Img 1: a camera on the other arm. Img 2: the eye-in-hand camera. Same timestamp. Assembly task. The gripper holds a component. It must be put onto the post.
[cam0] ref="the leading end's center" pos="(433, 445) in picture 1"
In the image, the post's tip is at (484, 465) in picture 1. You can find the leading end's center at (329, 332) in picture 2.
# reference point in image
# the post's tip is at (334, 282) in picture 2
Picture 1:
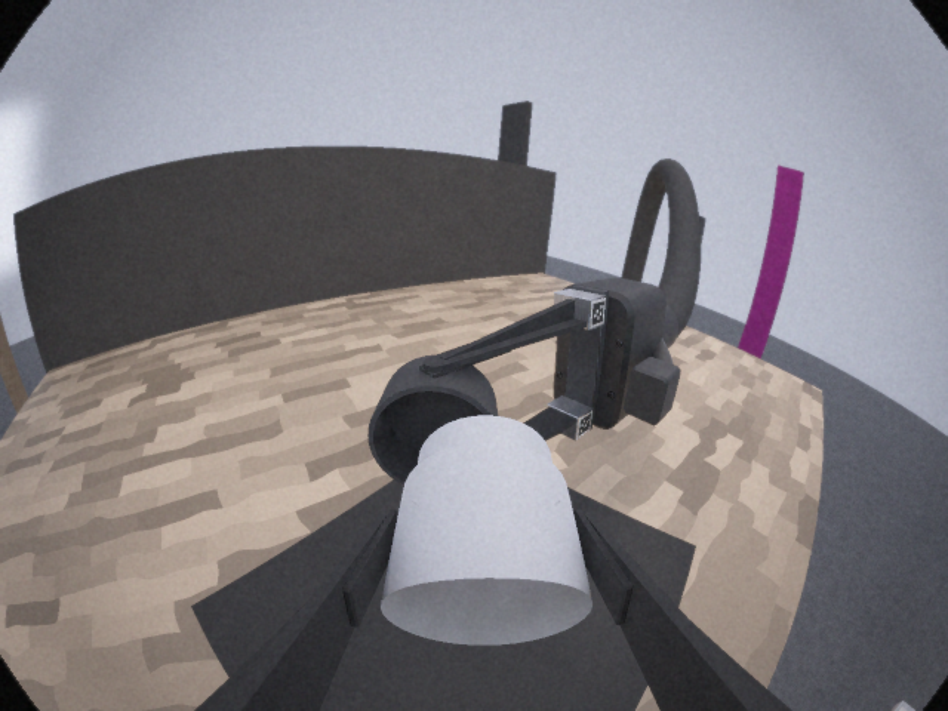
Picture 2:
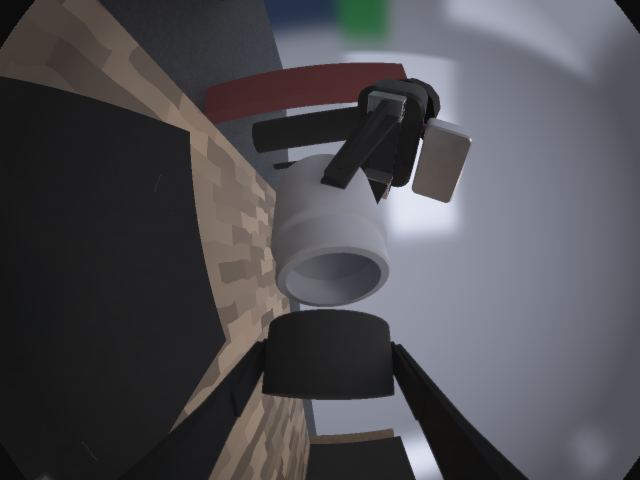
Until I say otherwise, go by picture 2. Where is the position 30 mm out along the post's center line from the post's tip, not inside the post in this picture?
(342, 355)

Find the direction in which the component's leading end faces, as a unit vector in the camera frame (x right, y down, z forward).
[0.02, -0.78, 0.63]

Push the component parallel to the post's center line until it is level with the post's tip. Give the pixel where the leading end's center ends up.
(326, 305)

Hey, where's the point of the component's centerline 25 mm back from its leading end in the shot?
(328, 387)

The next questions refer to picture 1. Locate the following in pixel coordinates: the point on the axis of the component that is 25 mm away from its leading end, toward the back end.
(438, 413)

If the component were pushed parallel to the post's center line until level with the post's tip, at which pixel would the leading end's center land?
(429, 471)

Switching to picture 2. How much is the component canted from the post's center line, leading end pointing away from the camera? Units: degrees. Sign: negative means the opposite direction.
-1

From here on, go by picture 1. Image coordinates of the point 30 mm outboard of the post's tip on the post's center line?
(484, 415)

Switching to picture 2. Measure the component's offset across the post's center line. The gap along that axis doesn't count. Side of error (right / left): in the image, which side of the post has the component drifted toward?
Left

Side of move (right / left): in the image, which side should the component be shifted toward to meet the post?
Right

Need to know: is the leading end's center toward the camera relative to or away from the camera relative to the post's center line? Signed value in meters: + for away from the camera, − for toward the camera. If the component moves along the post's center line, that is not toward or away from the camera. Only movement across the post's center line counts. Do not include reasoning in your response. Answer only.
0.0200

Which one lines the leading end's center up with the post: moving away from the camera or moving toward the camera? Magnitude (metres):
Toward, 0.0200 m

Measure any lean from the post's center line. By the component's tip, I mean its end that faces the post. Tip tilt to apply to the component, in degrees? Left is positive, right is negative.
+6°

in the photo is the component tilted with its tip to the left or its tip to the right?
right

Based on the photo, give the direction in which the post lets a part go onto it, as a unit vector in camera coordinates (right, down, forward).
[-0.08, -0.76, 0.65]

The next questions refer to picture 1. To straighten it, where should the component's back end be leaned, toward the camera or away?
It should be leaned toward the camera.

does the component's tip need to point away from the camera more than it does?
yes

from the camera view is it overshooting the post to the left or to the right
to the left

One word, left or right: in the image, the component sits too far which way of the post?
left
